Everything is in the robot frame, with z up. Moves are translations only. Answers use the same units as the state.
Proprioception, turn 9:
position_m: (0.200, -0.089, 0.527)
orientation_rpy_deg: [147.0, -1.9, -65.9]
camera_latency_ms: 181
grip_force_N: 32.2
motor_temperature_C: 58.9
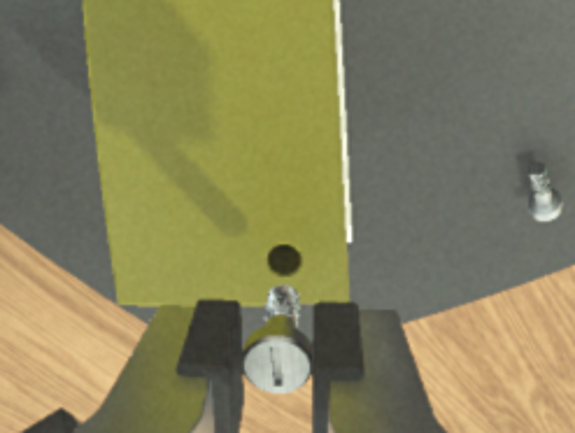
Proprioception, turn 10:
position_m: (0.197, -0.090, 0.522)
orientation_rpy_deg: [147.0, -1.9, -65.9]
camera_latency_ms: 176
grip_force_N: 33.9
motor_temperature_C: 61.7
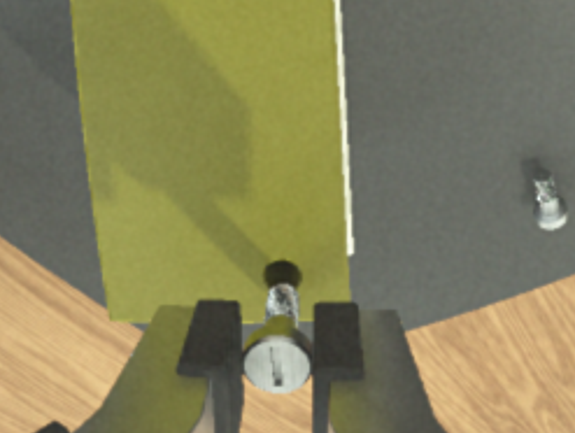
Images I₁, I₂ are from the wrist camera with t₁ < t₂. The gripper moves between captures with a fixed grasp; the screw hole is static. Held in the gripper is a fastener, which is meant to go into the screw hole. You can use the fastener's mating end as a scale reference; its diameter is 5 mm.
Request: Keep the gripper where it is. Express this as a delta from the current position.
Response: (0.000, 0.000, 0.000)

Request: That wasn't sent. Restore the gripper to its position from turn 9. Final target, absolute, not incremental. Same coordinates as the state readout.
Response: (0.200, -0.089, 0.527)

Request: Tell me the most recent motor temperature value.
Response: 61.7 C
